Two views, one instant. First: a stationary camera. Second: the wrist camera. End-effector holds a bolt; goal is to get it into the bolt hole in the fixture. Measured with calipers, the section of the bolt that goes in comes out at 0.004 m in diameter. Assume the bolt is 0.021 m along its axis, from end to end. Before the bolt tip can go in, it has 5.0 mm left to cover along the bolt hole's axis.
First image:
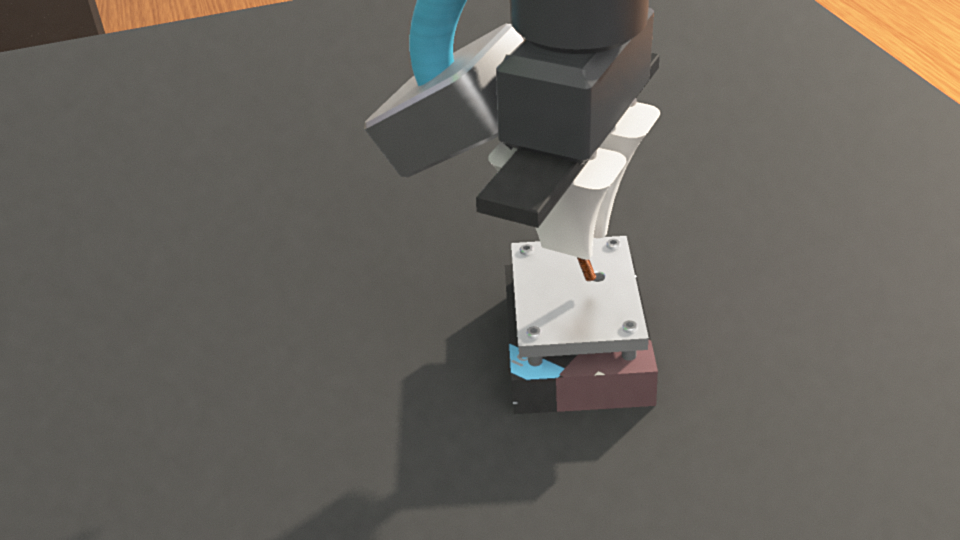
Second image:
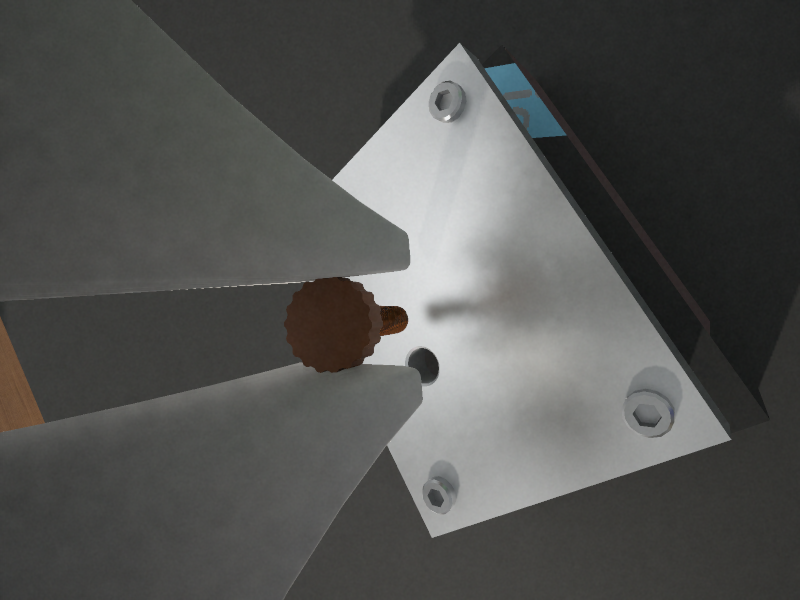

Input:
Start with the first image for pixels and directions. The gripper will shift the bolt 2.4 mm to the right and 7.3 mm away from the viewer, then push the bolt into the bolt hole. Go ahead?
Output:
No. Swing the bolt's back end 17° to the right and 2° toward the viewer, pivoting on its leading end. Then make that move, and guide it straight in.
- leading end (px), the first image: [590, 278]
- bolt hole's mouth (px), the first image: [597, 276]
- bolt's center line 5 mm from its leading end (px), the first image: [586, 267]
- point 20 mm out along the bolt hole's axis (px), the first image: [597, 231]
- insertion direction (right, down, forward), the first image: [0.07, 0.79, 0.61]
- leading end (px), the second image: [395, 319]
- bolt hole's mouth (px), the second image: [421, 366]
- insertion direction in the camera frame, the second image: [0.57, -0.08, 0.82]
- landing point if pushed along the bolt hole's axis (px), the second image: [414, 316]
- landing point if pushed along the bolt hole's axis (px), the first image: [590, 289]
